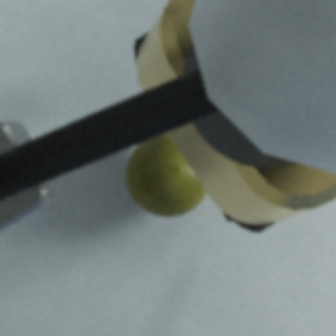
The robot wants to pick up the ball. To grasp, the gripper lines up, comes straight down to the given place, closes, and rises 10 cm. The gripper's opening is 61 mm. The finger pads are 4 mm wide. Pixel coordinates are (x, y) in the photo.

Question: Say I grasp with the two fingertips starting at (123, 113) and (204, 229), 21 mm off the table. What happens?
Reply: It's held firmly, and lifts cleanly.
